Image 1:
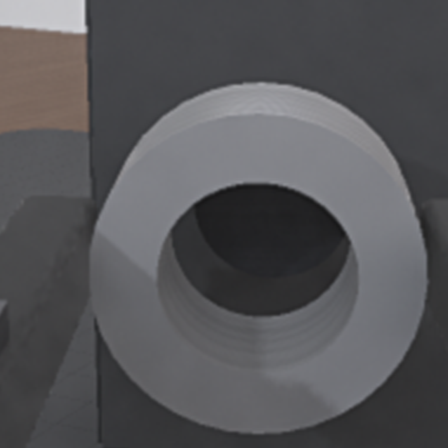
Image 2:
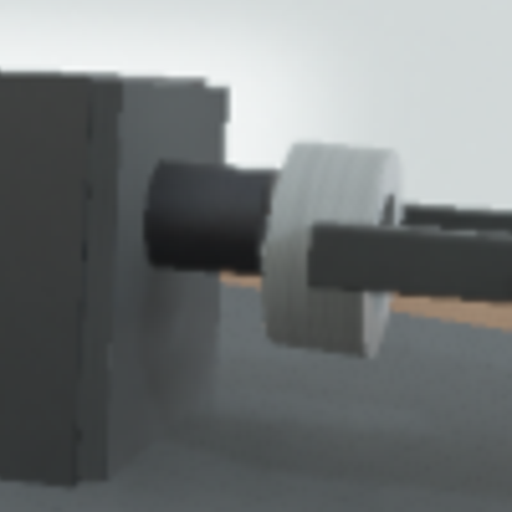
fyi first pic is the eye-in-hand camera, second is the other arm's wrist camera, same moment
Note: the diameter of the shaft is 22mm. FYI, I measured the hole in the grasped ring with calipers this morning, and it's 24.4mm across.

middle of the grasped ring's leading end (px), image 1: (261, 232)
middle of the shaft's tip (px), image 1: (274, 201)
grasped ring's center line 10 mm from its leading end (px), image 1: (259, 256)
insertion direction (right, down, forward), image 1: [-0.02, -0.28, 0.96]
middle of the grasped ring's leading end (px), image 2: (287, 242)
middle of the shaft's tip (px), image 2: (271, 222)
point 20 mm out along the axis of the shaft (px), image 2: (371, 230)
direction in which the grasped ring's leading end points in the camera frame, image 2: [-0.97, -0.11, 0.23]
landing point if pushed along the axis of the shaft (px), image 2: (268, 240)
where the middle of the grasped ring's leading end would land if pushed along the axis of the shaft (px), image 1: (261, 225)
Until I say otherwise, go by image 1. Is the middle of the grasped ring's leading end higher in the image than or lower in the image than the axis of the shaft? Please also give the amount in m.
0.0034 m lower
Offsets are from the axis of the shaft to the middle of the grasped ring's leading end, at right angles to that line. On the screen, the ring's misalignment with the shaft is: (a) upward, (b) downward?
(b) downward
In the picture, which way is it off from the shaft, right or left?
left
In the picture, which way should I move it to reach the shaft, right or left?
right
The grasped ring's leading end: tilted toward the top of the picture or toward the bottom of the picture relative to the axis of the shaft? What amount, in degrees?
2.3 degrees up
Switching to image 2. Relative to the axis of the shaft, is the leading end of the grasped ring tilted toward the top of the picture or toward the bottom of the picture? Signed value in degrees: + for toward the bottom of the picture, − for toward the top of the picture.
-2.4
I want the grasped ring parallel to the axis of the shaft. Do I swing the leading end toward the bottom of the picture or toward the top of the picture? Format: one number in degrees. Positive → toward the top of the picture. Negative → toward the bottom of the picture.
-2.4
